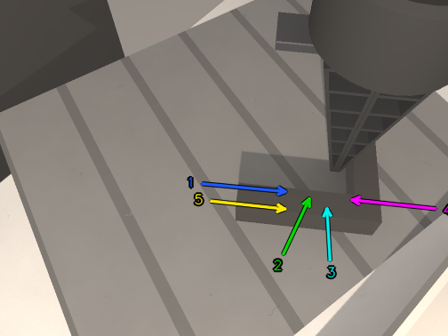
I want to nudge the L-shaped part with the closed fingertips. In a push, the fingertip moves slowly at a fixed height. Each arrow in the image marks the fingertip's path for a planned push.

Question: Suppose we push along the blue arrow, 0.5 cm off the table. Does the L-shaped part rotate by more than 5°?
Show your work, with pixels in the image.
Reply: The push goes from (202, 183) to (285, 191).
In the image, it goes mostly right.
The center of mass is at (328, 190). Projected to the push's height, it's at (326, 194).
The push's line passes through the center of mass.
Pushing right, through the center of mass, slides it with almost no turn.
Answer: No.
